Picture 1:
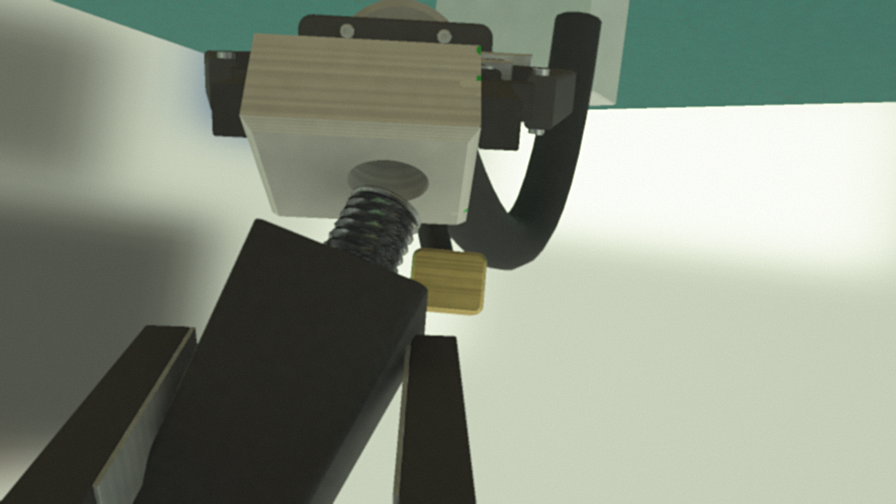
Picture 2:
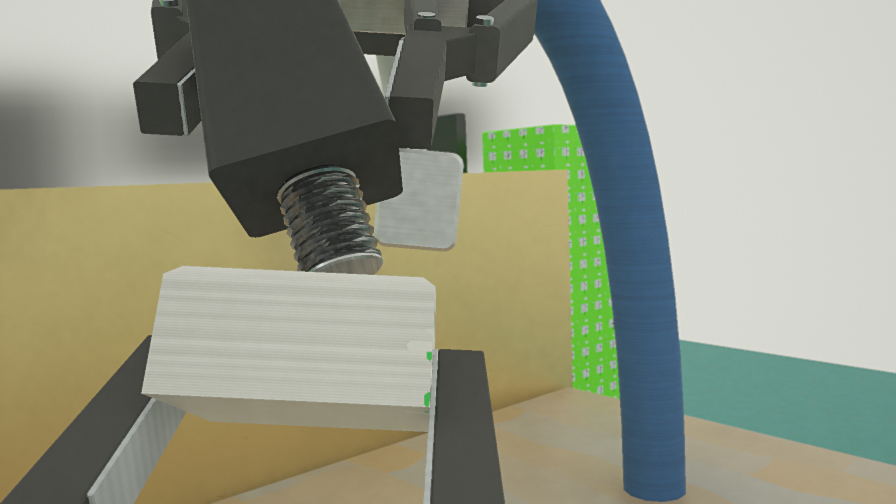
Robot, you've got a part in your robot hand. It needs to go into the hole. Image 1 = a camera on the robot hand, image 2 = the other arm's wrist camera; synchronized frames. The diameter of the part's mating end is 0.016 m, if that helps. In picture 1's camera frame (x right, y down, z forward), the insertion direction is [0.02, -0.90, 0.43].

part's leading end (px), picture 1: (387, 207)
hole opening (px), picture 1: (388, 182)
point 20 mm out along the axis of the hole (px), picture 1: (381, 272)
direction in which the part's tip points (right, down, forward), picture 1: [0.38, -0.83, 0.41]
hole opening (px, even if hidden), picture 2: (343, 301)
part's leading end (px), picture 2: (344, 275)
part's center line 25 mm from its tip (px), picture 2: (309, 159)
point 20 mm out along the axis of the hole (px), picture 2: (353, 202)
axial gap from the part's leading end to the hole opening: 4 mm
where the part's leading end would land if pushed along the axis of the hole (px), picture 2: (341, 296)
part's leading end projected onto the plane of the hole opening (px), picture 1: (388, 189)
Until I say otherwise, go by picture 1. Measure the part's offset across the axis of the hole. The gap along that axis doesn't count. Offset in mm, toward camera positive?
-3 mm
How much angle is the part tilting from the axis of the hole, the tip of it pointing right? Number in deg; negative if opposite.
21
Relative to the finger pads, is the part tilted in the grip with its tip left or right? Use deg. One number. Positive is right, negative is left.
21
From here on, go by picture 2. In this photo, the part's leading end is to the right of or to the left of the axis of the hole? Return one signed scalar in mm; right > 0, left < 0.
0
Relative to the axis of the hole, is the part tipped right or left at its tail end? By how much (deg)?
21° left
